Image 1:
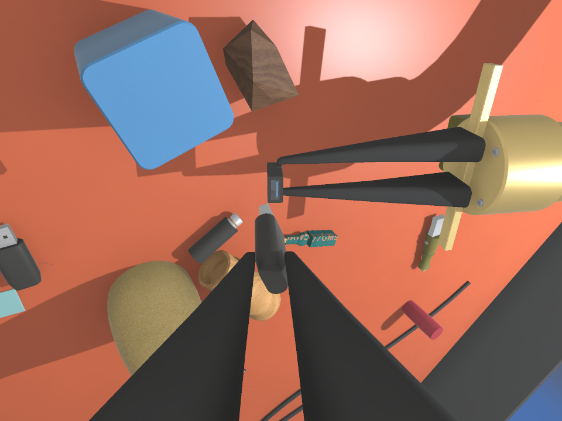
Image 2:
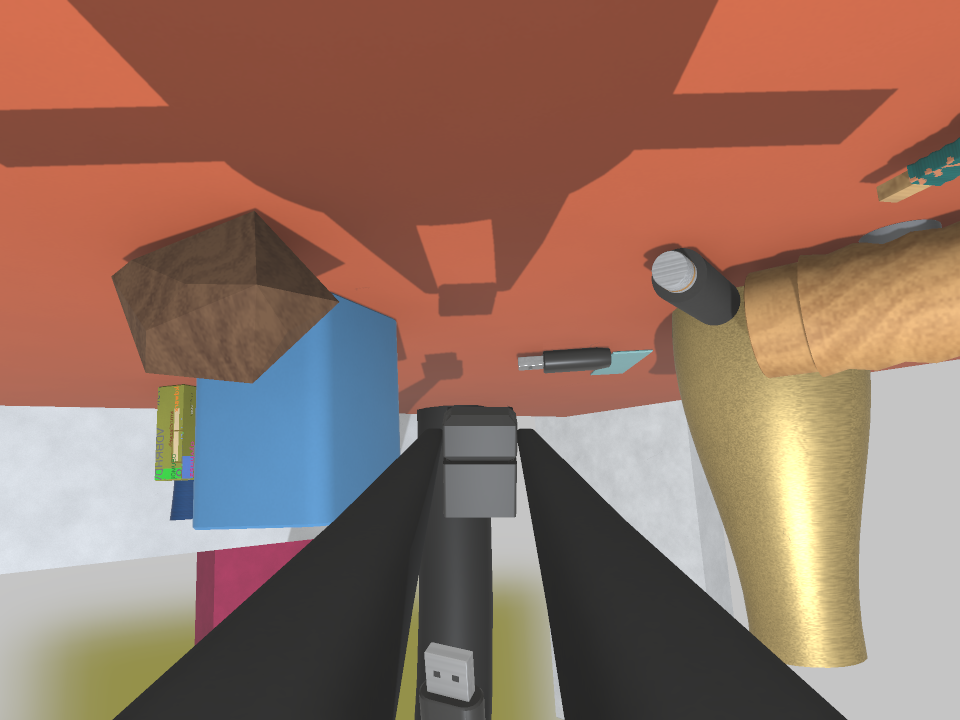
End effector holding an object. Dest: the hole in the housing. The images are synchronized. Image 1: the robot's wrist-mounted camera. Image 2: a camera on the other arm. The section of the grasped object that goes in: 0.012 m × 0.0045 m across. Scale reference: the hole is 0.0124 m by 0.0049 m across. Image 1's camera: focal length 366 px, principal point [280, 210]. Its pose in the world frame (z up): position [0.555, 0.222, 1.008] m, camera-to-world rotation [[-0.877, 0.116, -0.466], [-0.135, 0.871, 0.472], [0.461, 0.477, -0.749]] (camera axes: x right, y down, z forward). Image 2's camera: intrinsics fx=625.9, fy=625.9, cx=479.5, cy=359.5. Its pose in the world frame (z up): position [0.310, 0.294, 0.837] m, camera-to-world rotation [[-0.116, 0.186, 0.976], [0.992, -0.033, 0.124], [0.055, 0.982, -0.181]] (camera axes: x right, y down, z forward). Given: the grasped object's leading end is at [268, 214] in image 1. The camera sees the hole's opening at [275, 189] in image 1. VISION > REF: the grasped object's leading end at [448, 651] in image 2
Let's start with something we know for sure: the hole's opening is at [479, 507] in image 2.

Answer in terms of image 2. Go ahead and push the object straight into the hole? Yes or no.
No. Tilt the object's rear end 3° left, pivoting on its tip. Turn it 21° clockwise, as seen from its rear end. Shift the object 8.0 mm right and 4.6 mm towards the camera. Then guide it straight in.
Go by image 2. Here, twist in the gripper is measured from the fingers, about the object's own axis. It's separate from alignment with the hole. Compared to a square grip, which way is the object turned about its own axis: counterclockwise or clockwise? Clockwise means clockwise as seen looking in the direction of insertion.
counterclockwise
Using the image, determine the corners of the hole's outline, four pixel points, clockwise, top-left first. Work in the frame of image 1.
[270, 180], [279, 179], [279, 199], [271, 199]
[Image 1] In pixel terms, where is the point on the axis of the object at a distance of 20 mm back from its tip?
[270, 240]
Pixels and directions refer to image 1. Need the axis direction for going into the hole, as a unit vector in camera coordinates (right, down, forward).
[-0.04, -0.48, 0.88]
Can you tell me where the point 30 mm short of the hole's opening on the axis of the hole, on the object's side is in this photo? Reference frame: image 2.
[479, 618]
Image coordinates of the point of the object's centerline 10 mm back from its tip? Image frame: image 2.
[450, 684]
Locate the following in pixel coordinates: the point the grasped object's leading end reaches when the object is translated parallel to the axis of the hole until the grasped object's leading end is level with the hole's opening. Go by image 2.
[446, 499]
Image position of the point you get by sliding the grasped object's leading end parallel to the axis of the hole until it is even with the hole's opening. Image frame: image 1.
[267, 176]
